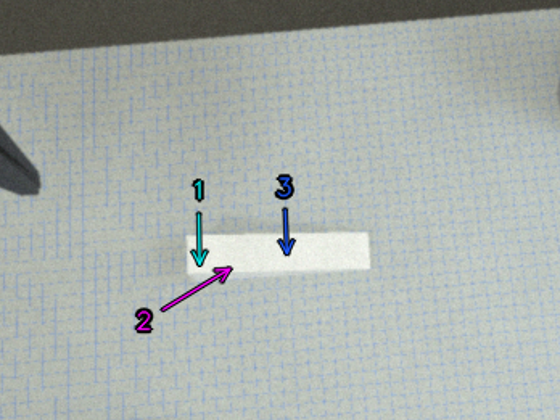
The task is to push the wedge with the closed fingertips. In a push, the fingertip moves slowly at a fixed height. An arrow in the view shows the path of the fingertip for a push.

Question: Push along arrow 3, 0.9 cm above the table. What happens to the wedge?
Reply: It slides, and turns clockwise by about 20° (seen from above).
